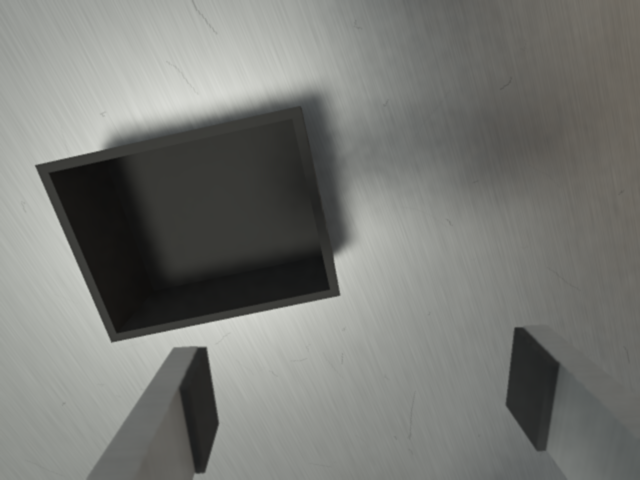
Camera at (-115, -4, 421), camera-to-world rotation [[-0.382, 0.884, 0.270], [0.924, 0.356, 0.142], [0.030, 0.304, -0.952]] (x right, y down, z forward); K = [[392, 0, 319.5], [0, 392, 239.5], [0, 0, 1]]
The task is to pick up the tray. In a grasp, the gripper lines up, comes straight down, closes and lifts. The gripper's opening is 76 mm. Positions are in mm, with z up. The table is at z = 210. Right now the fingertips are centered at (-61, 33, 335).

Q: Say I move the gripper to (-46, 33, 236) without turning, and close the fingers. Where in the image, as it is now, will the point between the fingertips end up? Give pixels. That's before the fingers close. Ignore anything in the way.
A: (324, 276)

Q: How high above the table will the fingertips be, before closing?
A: 26 mm

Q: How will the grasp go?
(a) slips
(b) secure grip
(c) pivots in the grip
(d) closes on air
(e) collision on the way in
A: e

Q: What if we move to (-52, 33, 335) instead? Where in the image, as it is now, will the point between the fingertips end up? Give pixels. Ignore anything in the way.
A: (348, 401)

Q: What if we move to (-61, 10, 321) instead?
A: (280, 319)
